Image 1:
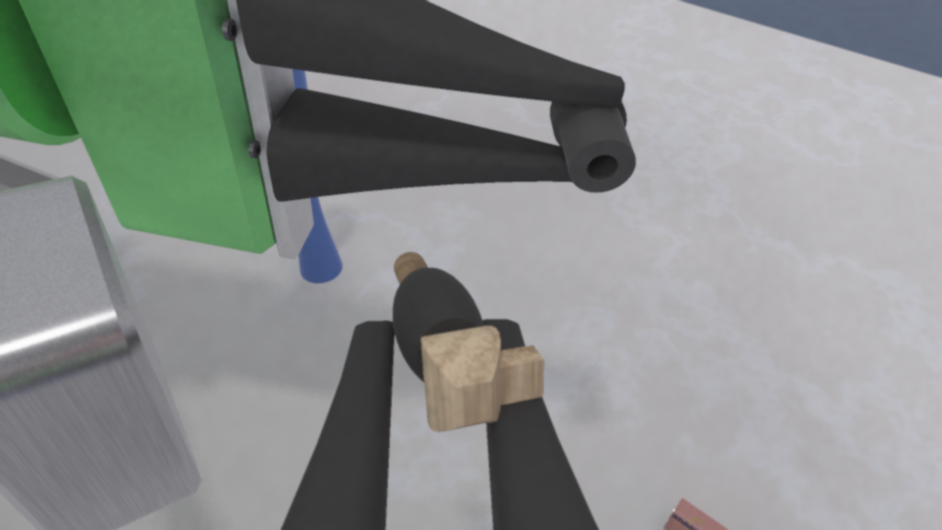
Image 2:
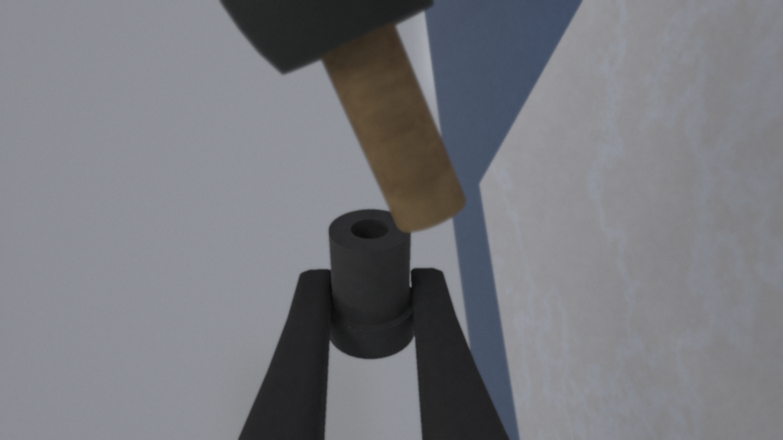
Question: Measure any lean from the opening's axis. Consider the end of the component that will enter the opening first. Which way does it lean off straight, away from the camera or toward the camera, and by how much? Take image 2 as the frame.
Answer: Toward the camera, 12°
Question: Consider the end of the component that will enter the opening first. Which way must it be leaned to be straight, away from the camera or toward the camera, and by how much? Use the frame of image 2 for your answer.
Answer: Away from the camera, 12°
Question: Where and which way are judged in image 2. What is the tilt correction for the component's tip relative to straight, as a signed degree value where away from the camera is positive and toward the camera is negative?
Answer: +12°
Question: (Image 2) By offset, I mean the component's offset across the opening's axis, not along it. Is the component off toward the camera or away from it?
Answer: toward
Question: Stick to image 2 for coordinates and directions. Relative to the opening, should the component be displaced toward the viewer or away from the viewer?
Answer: Away from the viewer
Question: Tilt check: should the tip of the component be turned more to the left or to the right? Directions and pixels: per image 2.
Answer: left
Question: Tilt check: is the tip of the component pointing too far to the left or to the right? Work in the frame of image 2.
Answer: right
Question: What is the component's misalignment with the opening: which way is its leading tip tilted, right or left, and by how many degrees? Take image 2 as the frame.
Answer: Right, 24 degrees
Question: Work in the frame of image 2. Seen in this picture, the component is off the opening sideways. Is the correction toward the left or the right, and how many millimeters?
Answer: Toward the left, 8 mm
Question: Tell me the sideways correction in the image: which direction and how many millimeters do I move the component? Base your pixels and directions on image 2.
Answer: Left, 8 mm
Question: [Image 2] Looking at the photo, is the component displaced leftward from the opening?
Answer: No
